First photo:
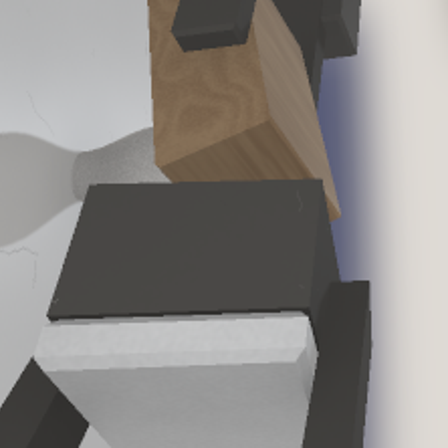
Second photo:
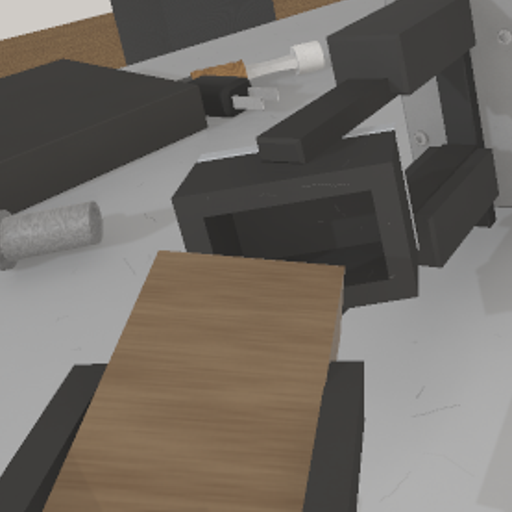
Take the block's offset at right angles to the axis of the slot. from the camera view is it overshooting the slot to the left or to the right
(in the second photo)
to the left
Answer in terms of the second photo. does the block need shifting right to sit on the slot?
yes
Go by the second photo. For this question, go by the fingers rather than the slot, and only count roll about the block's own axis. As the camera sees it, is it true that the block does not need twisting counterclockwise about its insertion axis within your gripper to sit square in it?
No
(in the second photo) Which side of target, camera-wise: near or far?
Far.
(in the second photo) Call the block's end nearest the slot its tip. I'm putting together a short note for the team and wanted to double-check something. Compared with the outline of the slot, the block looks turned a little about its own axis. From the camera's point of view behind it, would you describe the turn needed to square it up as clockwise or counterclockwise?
Counterclockwise
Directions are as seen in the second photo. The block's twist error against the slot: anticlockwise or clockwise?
The twist error is clockwise.
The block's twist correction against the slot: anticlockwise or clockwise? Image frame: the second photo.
The twist correction is anticlockwise.
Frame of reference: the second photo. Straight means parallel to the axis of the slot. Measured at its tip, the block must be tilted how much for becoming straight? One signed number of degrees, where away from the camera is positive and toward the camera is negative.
+17°
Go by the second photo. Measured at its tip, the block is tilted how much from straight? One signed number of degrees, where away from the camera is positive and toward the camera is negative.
-17°
